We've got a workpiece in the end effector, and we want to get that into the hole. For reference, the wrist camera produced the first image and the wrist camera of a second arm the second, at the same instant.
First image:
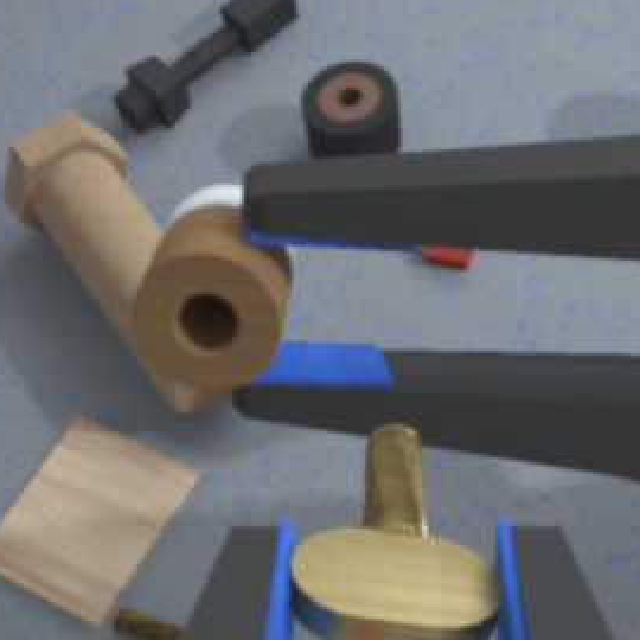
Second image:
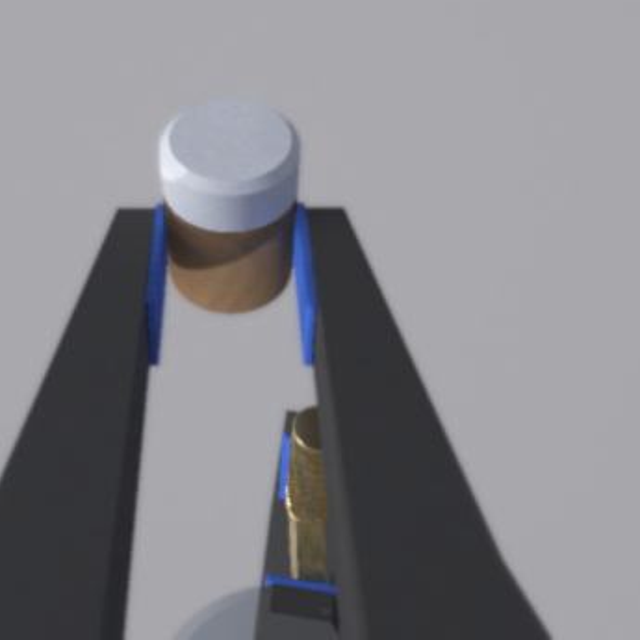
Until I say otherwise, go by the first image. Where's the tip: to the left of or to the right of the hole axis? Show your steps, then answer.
Tip at [393, 448], hole at [207, 325]
Gap along the axis ≈ 4.3 mm
Pushed straight in, it lands at [393, 433]
Its miss has a component of 199.9 px to the right
Scale that way ≈ 7.22 px/mm
Offset = 199.9 / 7.22 = 27.7 mm
Final answer: right
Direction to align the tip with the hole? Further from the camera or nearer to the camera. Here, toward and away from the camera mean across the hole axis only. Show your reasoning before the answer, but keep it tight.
The first image: tip at [393, 448], hole at [207, 325]
The second image: tip at [318, 427], hole at [230, 266]
Let g be the gap along the axis, d the offset away from the first image's camera, and s the offset to the right in the first image
s ≈ 27.7 mm
In the first image it looks 7.8 mm out along the axis: 0.43 g + 0.88 d - 0.18 s = 7.8
In the second image it looks 23.8 mm out along the axis: 0.64 g - 0.01 d + 0.77 s = 23.8
Solving: g = 4.1 mm, d = 12.5 mm
Final answer: nearer
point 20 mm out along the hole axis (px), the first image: [185, 394]
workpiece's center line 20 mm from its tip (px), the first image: [394, 529]
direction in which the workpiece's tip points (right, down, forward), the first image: [0.06, -0.58, 0.82]
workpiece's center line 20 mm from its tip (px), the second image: [310, 491]
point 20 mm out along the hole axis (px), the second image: [231, 337]
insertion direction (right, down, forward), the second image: [-0.02, -0.70, -0.71]
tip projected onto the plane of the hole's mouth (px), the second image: [320, 412]
